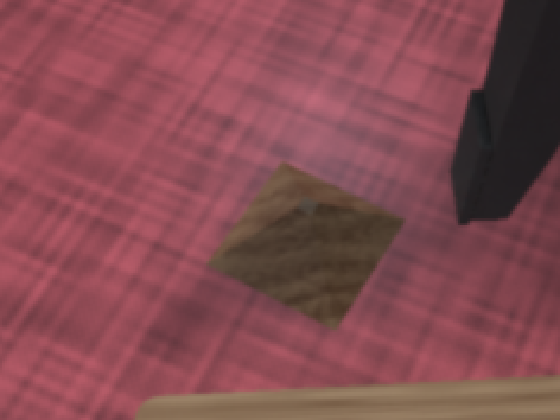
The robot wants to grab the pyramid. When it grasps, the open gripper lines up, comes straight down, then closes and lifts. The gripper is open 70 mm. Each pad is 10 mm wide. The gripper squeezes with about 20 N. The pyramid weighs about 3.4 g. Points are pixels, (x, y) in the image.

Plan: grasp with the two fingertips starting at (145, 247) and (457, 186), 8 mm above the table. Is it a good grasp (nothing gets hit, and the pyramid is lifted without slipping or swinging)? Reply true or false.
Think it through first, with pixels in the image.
Way in: clear.
The fingers overlap it by 6 mm from their tips.
They meet a corner or a slope.
That's too steep for friction to hold.
Answer: false
